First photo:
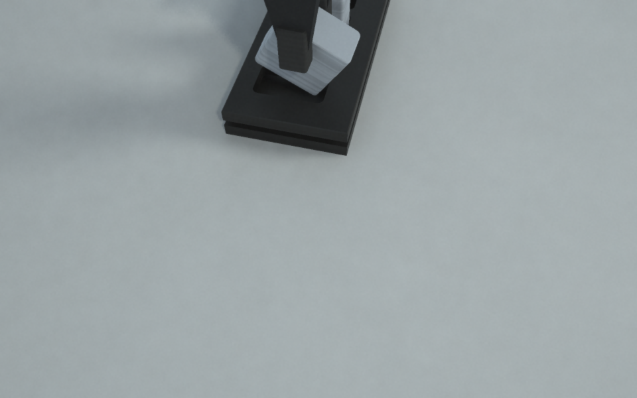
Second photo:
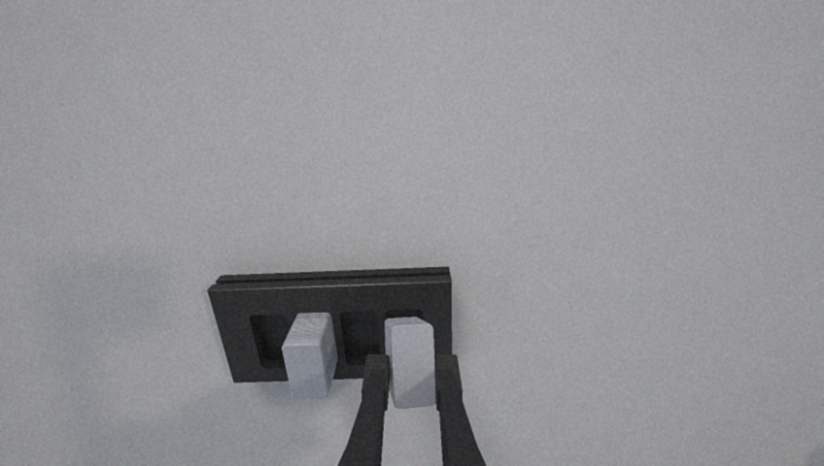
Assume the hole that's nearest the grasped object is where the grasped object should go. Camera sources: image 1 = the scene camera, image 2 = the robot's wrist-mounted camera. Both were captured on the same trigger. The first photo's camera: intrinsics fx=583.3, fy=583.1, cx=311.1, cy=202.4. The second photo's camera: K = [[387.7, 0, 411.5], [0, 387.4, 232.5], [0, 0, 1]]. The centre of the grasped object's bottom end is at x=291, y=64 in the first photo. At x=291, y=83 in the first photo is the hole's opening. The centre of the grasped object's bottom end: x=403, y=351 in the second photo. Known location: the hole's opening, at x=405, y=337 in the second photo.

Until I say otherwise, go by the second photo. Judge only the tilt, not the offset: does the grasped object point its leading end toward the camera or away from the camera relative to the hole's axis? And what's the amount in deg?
away, 30°
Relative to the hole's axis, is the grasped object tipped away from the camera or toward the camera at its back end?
toward
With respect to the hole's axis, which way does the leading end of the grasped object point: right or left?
left
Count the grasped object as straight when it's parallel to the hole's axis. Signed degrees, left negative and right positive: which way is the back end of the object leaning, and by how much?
+8°
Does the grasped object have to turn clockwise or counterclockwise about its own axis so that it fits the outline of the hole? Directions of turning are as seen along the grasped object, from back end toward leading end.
counterclockwise
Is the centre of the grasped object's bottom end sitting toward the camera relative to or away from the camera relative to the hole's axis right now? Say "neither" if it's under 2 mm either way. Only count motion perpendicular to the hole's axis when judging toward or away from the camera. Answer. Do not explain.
neither
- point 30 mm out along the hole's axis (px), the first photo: x=287, y=20
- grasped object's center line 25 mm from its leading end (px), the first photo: x=319, y=31
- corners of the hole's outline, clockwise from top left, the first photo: x=263, y=64, x=331, y=75, x=322, y=103, x=251, y=91
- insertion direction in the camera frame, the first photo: [0.02, 0.56, 0.83]
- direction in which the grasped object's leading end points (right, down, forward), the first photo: [-0.41, 0.25, 0.88]
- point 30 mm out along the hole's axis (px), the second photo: x=403, y=390
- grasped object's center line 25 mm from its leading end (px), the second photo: x=413, y=364
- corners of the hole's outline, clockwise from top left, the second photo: x=384, y=310, x=422, y=308, x=424, y=363, x=389, y=364
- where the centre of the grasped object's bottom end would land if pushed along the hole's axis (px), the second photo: x=403, y=337
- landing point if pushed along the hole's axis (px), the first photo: x=292, y=82
